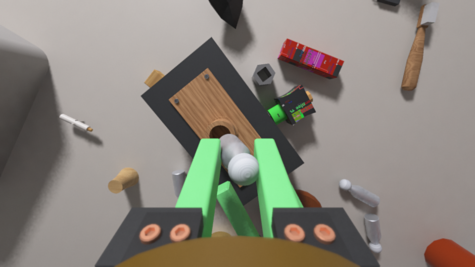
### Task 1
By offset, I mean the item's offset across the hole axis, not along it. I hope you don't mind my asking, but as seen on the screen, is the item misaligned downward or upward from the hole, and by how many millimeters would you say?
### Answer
Downward, 3.4 mm
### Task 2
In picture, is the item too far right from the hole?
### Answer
Yes
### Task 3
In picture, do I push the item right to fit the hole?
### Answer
No
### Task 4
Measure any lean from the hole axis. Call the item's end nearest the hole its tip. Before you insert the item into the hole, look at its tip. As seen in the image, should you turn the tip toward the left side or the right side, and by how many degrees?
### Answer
The right side, 11 degrees
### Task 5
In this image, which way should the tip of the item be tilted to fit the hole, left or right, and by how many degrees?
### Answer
Right, 11 degrees
